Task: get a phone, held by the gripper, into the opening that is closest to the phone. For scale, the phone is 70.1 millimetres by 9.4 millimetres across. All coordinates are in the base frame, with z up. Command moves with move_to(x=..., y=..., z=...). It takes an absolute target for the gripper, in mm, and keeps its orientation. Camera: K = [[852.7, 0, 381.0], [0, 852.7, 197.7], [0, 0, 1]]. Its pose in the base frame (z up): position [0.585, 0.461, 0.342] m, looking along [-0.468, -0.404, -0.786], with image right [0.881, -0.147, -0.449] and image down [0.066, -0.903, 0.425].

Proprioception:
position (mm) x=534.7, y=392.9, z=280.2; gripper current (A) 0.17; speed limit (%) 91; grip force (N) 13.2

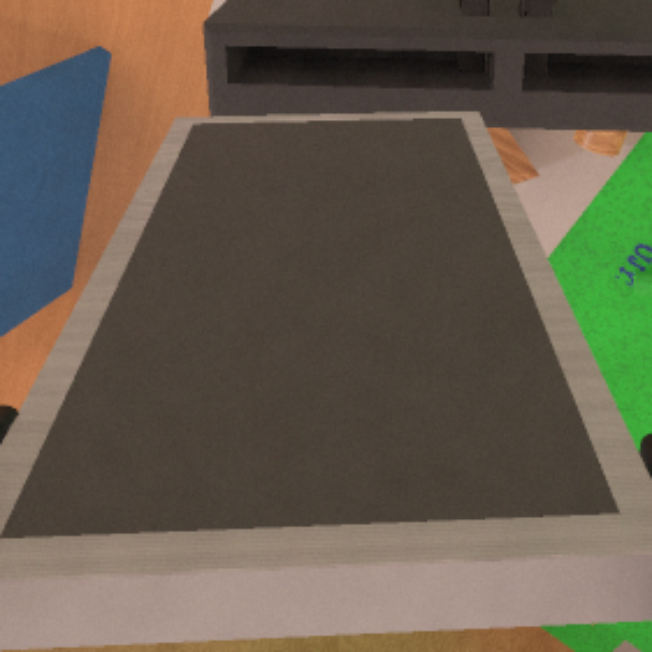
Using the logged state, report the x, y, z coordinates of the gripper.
x=534.7, y=392.9, z=280.2

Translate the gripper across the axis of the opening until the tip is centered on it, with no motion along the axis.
move_to(x=540.0, y=398.7, z=277.9)
